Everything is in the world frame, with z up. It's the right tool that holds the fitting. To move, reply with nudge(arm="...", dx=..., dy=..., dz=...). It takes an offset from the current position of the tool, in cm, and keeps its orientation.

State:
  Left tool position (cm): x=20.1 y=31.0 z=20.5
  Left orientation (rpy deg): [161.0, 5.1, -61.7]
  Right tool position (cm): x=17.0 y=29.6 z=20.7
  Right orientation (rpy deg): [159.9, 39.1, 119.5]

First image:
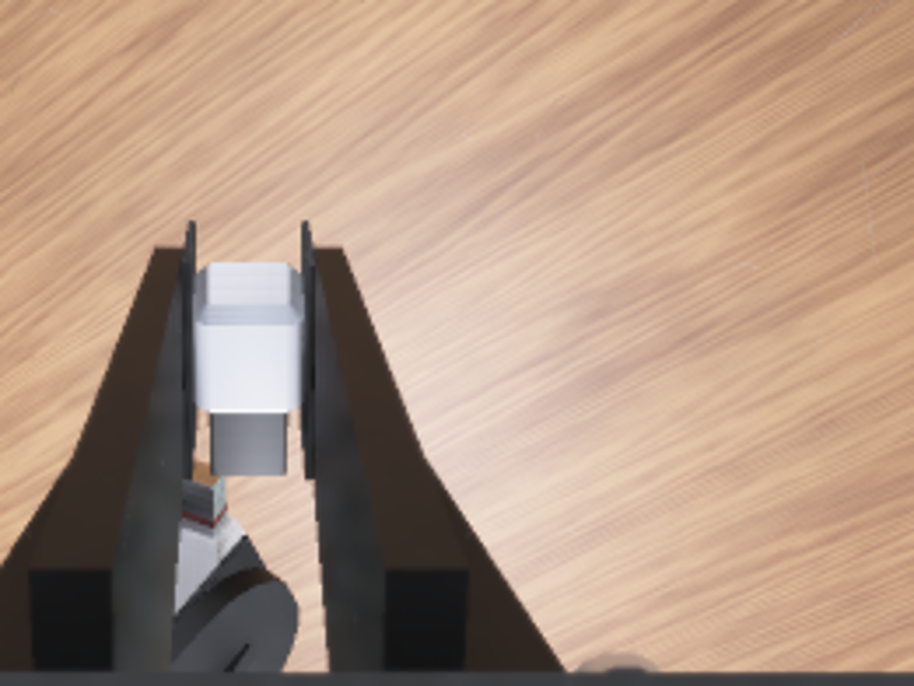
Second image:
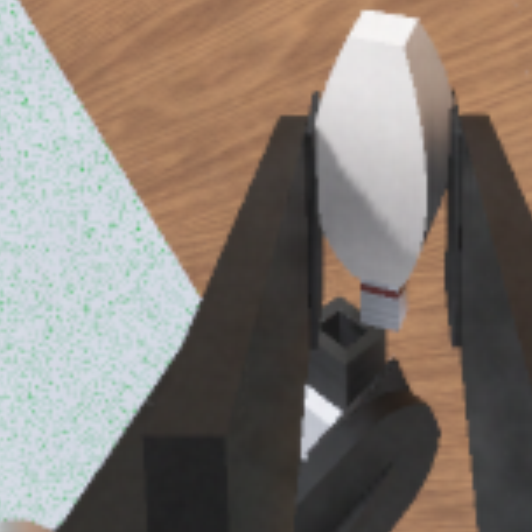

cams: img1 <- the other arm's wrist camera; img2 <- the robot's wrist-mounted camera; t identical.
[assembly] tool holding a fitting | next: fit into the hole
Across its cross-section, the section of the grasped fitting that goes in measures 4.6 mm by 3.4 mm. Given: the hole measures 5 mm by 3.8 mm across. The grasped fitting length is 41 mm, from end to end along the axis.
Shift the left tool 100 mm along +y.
nudge(arm="left", dx=0.0, dy=10.0, dz=0.0)
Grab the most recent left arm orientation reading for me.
[161.0, 5.1, -61.7]
